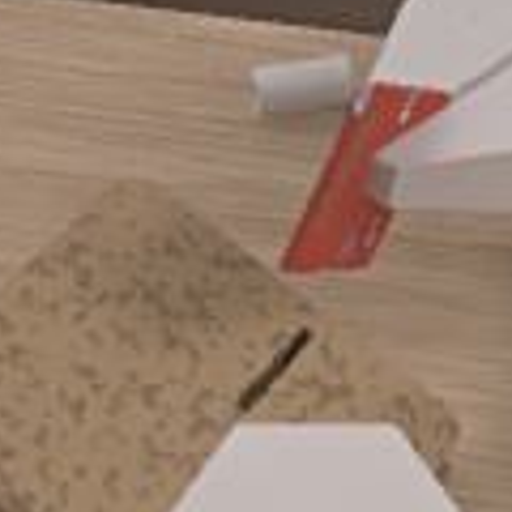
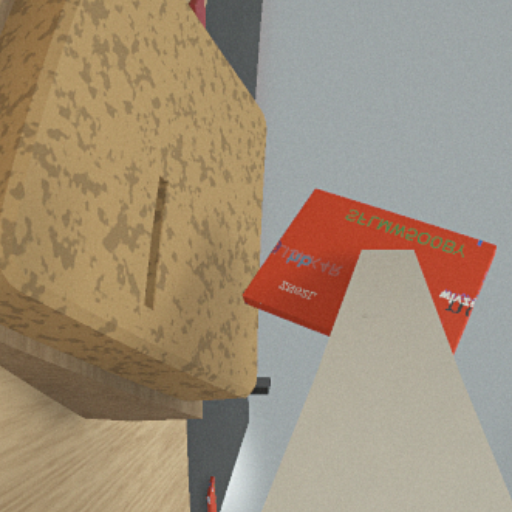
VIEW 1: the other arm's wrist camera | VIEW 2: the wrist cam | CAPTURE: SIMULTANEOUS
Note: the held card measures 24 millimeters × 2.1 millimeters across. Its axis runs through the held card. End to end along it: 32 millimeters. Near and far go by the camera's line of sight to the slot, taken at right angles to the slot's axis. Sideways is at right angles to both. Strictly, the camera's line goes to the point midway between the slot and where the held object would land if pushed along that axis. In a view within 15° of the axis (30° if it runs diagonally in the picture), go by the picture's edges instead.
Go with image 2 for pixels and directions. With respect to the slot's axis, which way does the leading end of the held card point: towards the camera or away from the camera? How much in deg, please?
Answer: 6° away

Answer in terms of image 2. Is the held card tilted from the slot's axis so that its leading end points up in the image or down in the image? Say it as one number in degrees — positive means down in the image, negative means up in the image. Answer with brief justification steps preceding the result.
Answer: Leading end at (280, 242)
30 mm back along its center line: (459, 303)
If it were straight, that would be at (468, 212)
The difference has a component of 87.3 px down in the image
At about 6.76 px/mm, that's 87.3 / 6.76 = 12.9 mm
Its tail end leans asin(12.9 / 30) = 25° that way, so its leading end points up in the image
=> -25

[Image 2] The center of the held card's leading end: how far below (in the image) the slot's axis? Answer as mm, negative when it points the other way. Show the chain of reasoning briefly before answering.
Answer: Leading end at (280, 242), slot at (156, 239)
Gap along the axis ≈ 23.0 mm
Pushed straight in, it lands at (159, 262)
Its miss has a component of 22.4 px down in the image
Scale that way ≈ 5.82 px/mm
Offset = 22.4 / 5.82 = 3.8 mm
=> 3.8

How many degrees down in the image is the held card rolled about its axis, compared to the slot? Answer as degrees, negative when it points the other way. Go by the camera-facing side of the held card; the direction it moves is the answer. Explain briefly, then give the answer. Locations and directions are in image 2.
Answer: Across its leading end, its midline runs from (242, 299) to (315, 192)
Matched to the slot, that would run from (248, 310) to (311, 178)
So it's rolled about 18° up in the image
=> -18

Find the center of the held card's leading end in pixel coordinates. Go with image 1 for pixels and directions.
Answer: (323, 268)

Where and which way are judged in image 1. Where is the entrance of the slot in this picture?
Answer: (275, 368)

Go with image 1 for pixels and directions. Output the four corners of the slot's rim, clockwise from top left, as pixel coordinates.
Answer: (303, 325), (315, 334), (246, 413), (234, 403)

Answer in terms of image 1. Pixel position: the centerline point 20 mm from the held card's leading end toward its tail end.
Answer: (376, 158)

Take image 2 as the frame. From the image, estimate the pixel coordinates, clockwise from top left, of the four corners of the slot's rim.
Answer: (160, 174), (168, 182), (153, 309), (145, 304)

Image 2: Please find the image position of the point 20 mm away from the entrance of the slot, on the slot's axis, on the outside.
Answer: (260, 221)

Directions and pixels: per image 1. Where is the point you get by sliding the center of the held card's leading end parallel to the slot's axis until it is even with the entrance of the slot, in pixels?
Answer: (277, 351)
